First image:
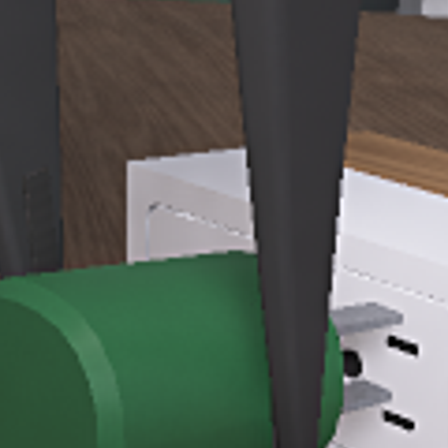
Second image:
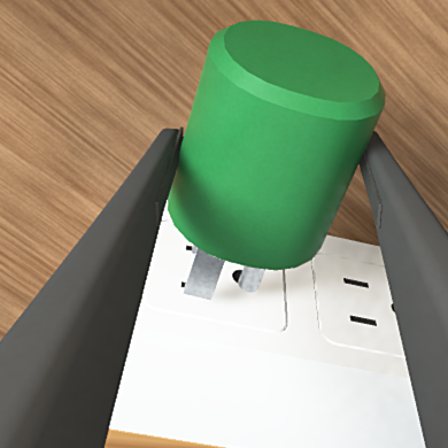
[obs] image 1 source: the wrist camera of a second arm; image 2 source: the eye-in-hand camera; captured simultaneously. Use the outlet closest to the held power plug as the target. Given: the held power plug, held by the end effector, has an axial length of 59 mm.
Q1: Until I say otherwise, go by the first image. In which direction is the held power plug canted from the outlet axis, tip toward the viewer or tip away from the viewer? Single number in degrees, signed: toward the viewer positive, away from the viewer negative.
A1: -1.5
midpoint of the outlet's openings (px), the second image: [218, 272]
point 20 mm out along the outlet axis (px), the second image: [240, 206]
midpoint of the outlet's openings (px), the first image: [377, 374]
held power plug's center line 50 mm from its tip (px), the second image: [288, 98]

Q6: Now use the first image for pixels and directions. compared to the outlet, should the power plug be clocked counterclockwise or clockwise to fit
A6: counterclockwise
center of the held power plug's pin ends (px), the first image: [360, 340]
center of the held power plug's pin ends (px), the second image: [222, 279]
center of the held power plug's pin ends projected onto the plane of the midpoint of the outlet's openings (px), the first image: [377, 336]

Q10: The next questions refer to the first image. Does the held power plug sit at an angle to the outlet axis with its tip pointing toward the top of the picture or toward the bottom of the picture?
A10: down

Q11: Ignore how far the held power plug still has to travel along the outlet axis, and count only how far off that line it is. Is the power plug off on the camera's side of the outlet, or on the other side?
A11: the camera's side

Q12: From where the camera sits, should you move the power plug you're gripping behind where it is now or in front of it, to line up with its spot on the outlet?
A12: Behind
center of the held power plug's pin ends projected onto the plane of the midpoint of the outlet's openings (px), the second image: [218, 291]

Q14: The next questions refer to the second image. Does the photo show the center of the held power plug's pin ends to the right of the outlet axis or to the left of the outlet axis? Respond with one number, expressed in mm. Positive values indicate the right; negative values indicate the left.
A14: 1.5

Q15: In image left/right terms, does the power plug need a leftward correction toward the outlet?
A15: Yes

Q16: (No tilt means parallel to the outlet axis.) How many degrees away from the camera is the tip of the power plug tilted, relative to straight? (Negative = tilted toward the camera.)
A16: 3.0°
